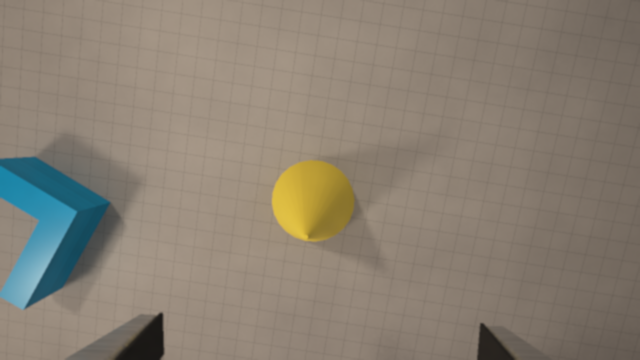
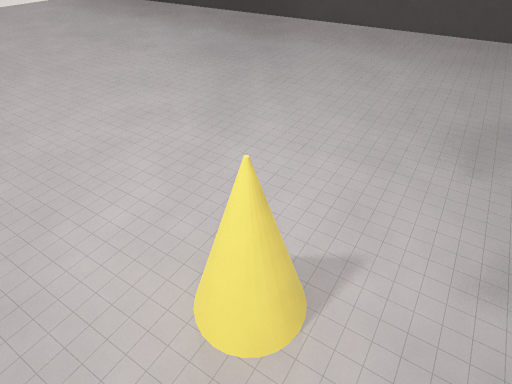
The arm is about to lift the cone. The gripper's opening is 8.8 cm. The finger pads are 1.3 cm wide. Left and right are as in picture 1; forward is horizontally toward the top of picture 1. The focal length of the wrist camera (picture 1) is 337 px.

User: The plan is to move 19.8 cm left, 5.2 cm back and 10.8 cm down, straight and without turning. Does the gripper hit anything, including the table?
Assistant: No

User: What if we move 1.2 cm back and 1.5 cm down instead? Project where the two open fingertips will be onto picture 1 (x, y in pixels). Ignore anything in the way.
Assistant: (187, 340) and (455, 350)

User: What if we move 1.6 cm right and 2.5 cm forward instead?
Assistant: (217, 248) and (542, 258)

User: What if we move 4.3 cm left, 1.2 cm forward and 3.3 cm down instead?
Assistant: (91, 251) and (323, 258)

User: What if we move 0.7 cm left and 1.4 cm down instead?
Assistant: (162, 308) and (434, 317)
